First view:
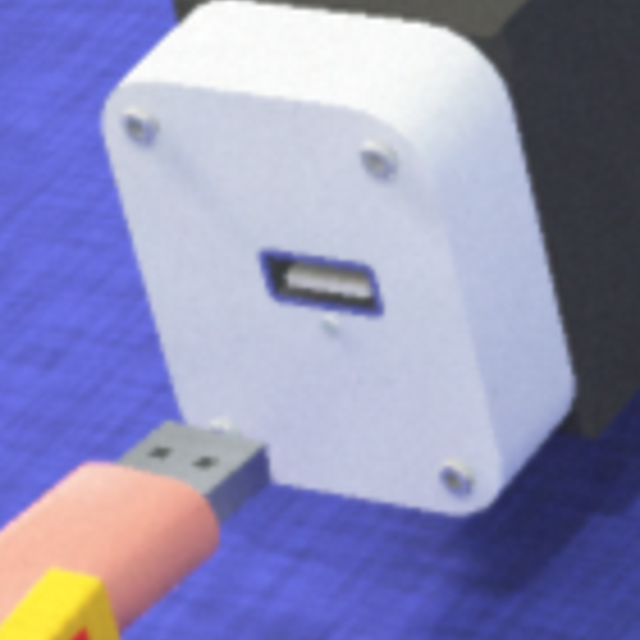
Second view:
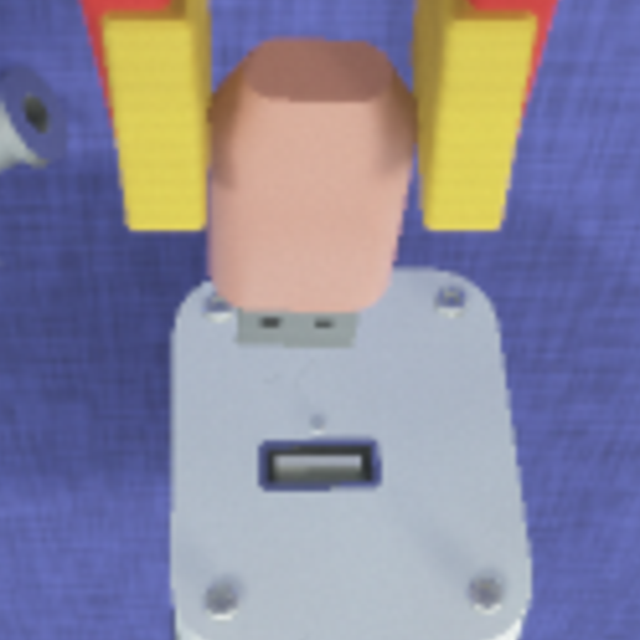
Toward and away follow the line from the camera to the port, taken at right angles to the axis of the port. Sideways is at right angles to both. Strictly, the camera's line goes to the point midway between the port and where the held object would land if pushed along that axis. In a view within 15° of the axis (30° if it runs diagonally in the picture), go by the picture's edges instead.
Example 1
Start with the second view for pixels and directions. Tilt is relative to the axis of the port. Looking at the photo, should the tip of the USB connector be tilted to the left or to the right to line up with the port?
To the right.
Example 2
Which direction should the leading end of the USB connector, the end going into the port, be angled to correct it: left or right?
right
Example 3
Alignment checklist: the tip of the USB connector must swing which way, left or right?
right
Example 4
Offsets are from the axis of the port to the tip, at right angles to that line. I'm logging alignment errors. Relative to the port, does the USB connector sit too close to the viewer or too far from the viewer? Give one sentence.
It sits too far from the viewer.
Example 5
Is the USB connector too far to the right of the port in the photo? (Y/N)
N
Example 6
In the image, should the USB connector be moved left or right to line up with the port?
Right
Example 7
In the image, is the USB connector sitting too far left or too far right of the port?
Left
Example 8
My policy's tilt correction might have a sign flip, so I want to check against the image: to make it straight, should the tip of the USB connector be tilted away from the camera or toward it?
The tip should be tilted toward the camera.
